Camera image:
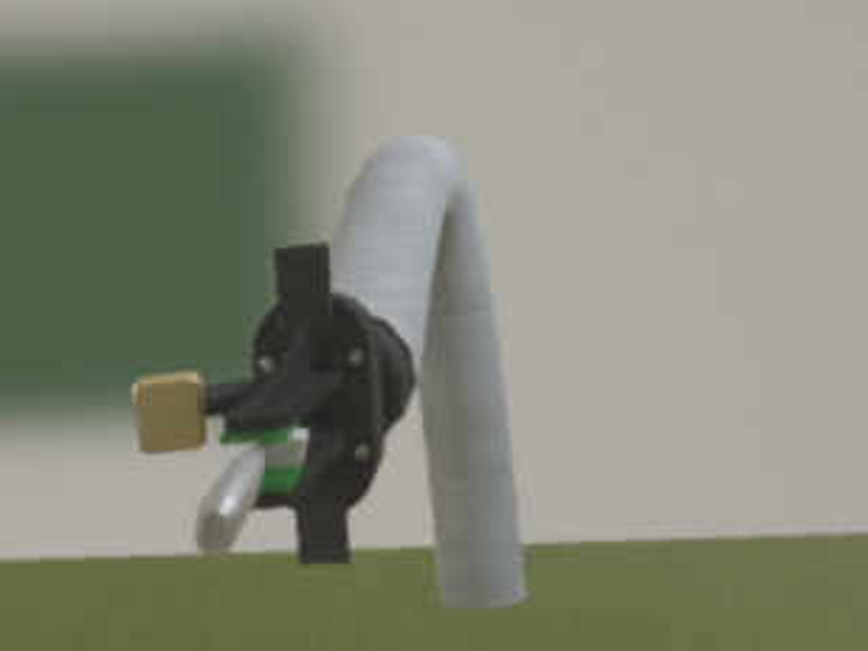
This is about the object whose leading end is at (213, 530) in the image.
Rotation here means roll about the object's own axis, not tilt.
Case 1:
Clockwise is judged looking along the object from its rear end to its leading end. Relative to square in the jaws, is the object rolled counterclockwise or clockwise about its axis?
counterclockwise
